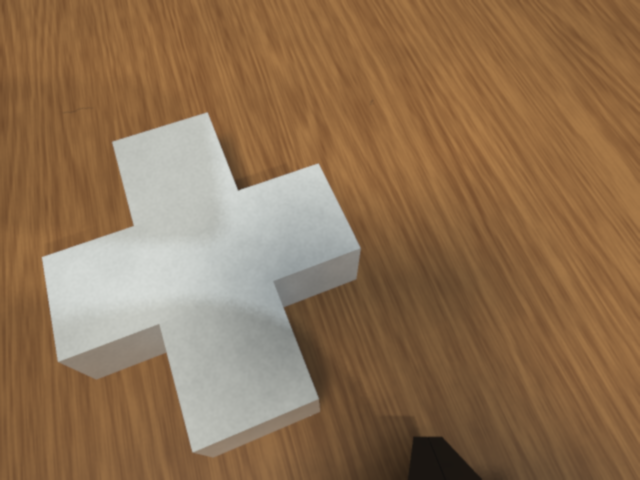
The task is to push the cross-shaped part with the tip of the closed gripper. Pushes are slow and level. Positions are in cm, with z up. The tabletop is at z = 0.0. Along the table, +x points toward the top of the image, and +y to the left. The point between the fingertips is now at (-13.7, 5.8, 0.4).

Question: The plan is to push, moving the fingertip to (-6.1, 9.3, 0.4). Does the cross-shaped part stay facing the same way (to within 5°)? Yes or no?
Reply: No

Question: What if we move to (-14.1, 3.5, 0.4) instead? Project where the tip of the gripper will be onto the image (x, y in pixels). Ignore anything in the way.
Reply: (532, 474)
